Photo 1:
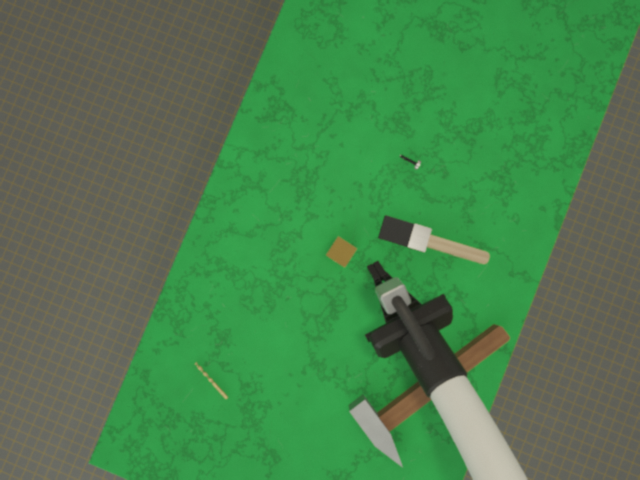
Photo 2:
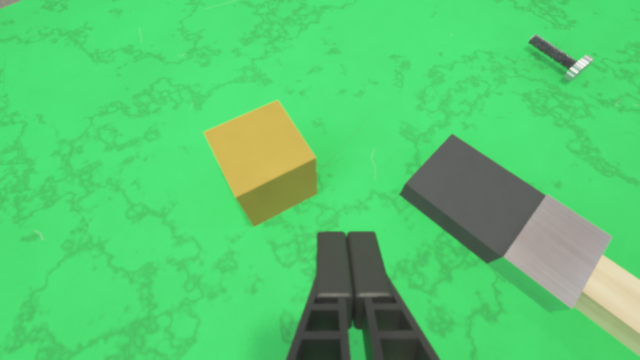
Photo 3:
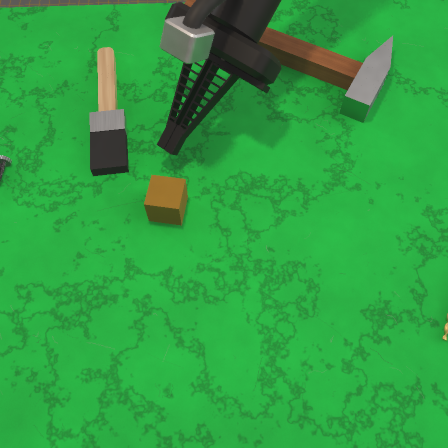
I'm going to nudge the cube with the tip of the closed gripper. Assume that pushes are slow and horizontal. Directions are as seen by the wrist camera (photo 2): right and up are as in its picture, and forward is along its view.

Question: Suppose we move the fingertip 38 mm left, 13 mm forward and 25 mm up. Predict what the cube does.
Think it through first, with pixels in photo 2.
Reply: The push goes from (345, 246) to (240, 173).
In photo 2, it goes mostly left.
The center of mass is at (265, 165). Projected to the push's height, it's at (260, 151).
The push's line passes below the center of mass.
Pushing left, below the center of mass, turns it clockwise.
Answer: It slides, and turns clockwise by about 35° (seen from above).

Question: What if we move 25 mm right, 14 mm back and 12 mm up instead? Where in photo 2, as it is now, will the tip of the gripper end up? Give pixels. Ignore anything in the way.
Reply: (435, 213)

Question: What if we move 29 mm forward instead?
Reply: (340, 231)

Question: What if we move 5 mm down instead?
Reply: (345, 262)
